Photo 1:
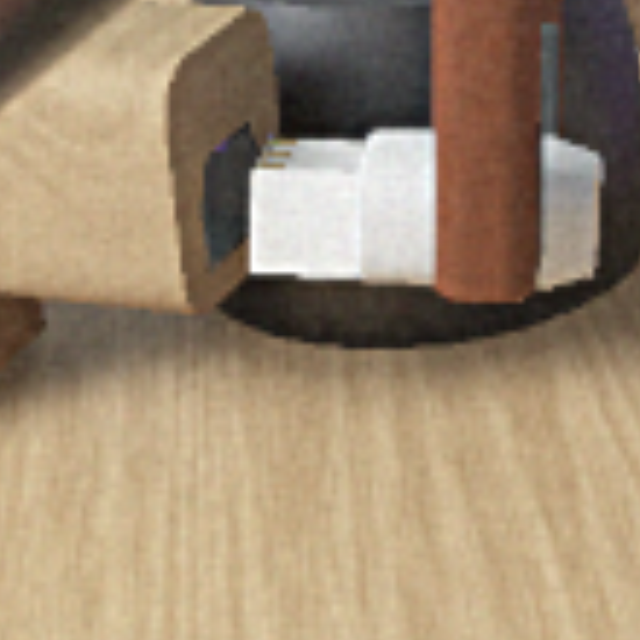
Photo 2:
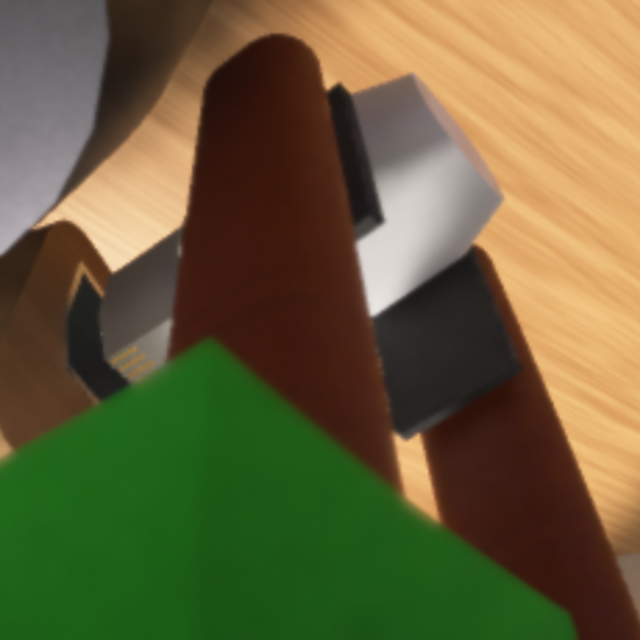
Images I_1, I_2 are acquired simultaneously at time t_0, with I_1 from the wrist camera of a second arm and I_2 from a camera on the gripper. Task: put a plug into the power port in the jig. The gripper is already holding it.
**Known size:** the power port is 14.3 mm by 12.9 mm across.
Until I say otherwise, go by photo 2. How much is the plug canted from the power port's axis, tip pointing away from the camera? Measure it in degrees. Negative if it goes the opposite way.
6
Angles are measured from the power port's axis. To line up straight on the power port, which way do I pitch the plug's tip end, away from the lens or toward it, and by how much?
Toward the lens, 6°
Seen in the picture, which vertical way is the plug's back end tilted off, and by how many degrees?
Up, 14°
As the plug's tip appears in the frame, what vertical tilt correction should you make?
Tip tilted up
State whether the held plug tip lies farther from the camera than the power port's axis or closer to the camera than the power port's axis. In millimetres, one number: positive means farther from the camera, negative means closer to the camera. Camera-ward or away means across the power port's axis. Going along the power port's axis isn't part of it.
1
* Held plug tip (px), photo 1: [261, 201]
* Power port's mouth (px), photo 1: [232, 193]
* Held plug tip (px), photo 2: [143, 350]
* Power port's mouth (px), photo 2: [104, 353]
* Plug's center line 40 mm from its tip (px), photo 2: [450, 141]
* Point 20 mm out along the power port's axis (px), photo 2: [269, 303]
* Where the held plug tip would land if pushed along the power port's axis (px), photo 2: [109, 359]
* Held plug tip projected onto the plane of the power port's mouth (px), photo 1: [228, 198]
